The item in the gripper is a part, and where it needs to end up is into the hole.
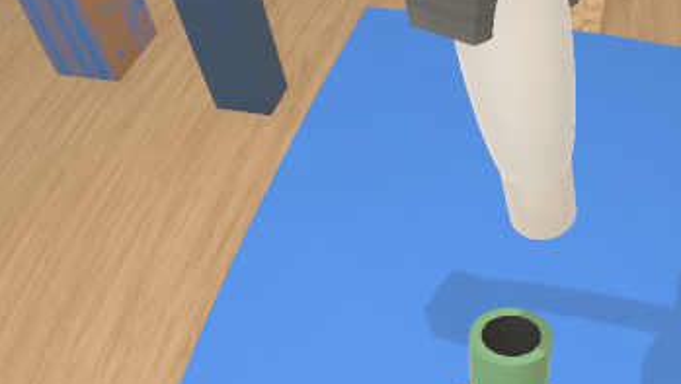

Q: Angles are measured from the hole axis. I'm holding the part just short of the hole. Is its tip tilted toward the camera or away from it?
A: Away from the camera.
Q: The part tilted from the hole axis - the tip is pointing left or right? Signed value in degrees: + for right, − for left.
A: +9
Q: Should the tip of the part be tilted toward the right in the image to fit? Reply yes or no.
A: no
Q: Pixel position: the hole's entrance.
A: [511, 335]
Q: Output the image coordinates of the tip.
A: [543, 215]
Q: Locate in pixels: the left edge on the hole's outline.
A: [481, 333]
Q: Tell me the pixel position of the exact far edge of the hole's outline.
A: [513, 315]
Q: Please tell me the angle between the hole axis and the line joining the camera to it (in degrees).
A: 46 degrees
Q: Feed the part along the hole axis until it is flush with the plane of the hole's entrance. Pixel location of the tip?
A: [533, 334]
